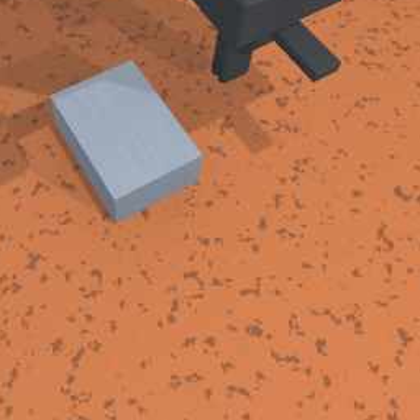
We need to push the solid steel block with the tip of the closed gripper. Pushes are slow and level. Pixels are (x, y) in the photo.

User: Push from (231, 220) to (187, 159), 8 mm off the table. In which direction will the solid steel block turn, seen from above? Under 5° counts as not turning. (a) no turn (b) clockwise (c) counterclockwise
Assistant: c
